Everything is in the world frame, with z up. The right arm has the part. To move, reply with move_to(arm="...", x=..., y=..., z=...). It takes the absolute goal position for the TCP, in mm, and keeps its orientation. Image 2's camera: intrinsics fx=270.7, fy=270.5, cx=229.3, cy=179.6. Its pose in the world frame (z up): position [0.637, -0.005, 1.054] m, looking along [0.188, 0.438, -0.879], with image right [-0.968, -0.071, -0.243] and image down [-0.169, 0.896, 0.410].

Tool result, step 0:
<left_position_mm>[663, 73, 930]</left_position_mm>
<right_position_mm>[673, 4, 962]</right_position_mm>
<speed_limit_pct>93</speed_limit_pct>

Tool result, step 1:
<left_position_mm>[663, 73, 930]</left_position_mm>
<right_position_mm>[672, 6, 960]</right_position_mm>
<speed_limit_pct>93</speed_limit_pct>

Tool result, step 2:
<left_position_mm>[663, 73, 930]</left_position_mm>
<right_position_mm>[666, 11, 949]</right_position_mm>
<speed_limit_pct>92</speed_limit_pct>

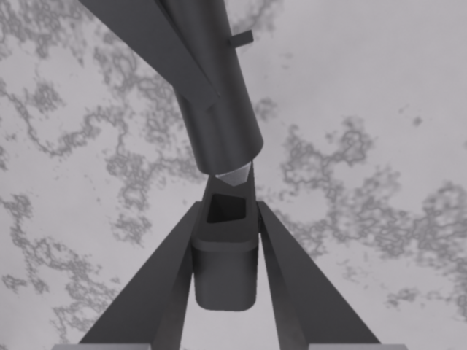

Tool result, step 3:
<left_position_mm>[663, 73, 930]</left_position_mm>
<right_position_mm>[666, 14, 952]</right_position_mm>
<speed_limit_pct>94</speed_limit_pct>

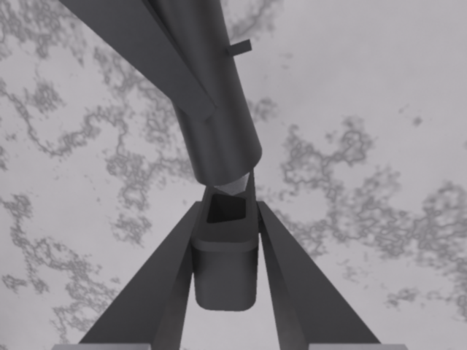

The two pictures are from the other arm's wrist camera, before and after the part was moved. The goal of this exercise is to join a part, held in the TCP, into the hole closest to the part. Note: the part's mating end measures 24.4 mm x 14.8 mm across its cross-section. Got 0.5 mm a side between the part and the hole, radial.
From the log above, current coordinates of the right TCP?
[666, 14, 952]
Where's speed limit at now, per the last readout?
94%
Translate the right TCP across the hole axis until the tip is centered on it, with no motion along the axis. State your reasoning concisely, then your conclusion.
Now at [666, 14, 952]
Move by [3, 0, 6]
x: 666 + 3 = 669
y: 14 + 0 = 14
z: 952 + 6 = 958
Answer: move_to(arm="right", x=669, y=14, z=958)
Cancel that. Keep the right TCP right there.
move_to(arm="right", x=666, y=14, z=952)
